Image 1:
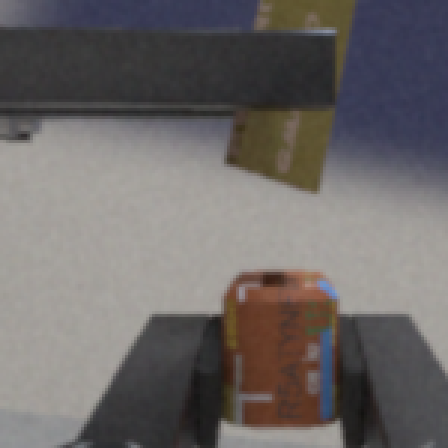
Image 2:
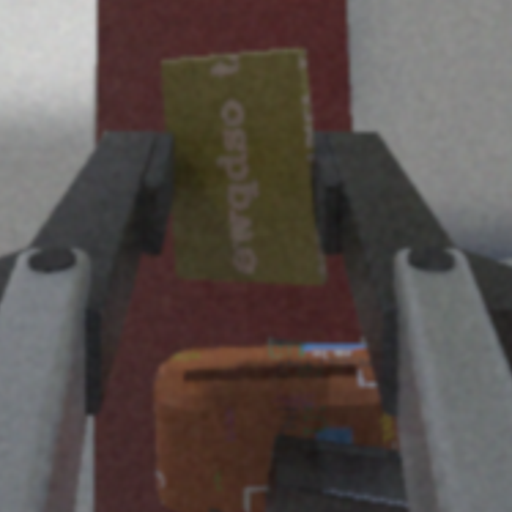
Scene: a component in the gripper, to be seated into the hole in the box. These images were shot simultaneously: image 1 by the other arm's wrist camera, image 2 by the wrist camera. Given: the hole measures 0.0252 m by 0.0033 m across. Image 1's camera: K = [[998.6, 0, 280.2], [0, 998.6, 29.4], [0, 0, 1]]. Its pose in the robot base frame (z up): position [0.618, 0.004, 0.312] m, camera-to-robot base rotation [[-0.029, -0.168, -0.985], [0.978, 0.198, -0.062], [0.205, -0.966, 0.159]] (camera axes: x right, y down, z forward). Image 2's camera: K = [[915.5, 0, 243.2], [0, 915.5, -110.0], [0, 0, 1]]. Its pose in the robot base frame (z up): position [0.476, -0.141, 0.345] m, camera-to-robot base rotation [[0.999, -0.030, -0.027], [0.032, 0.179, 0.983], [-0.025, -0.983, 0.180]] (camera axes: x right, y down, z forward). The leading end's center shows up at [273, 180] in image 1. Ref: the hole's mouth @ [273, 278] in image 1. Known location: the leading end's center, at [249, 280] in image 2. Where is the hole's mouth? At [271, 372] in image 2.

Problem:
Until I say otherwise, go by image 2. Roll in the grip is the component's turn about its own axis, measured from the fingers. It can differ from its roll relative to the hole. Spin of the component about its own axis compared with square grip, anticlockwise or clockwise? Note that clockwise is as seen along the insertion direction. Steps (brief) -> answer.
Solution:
Across its leading end, its midline runs from [180, 276] to [324, 283]
Square in the fingers, that would run from [165, 287] to [332, 272]
So it's rolled about 31° clockwise
So: clockwise
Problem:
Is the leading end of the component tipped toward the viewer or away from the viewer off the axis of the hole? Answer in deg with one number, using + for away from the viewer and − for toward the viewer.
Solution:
-12
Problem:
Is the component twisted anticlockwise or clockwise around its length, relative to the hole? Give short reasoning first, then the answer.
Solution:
Across its leading end, its midline runs from [180, 276] to [324, 283]
Matched to the hole, that would run from [165, 287] to [332, 272]
So it's rolled about 30° clockwise
So: clockwise
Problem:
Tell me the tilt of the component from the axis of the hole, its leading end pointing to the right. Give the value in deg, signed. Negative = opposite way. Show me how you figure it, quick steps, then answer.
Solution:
Leading end at [249, 280]
30 mm back along its center line: [231, 68]
If it were straight, that would be at [242, 72]
The difference has a component of 11.8 px to the left
At about 6.83 px/mm, that's 11.8 / 6.83 = 1.7 mm
Its back end leans asin(1.7 / 30) = 3° that way, so its leading end points to the right
So: 3
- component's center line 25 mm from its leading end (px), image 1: [308, 16]
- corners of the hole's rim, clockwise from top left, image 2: [184, 369], [356, 363], [359, 376], [183, 381]
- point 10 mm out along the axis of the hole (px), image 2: [269, 304]
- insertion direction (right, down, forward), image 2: [0.03, 1.00, 0.03]
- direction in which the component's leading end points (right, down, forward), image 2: [0.09, 0.98, -0.18]
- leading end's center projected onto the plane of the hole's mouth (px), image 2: [251, 373]
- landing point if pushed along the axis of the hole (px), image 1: [273, 276]
